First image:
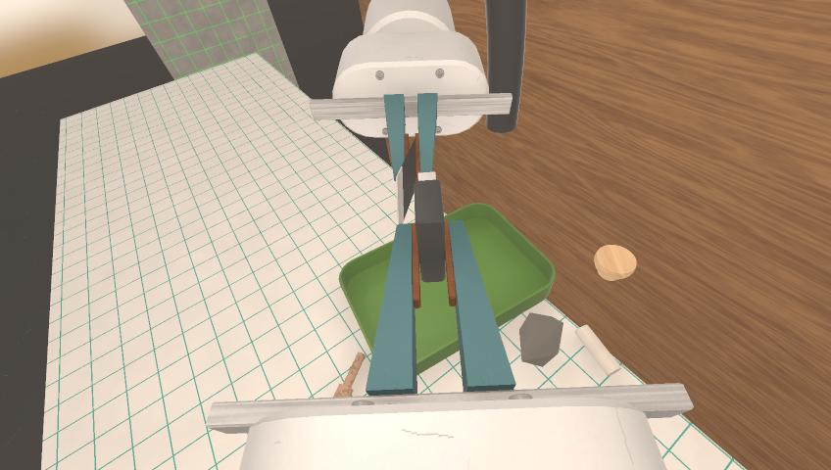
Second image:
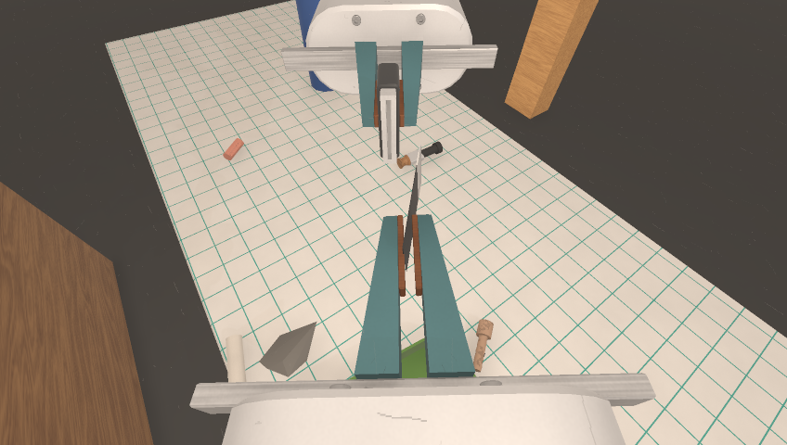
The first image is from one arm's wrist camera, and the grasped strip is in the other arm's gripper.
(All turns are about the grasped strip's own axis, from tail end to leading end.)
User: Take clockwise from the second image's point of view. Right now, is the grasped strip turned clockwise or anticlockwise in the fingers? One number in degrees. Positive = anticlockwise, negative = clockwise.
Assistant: 1
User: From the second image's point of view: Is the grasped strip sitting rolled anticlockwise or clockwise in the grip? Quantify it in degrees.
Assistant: anticlockwise, 1 deg
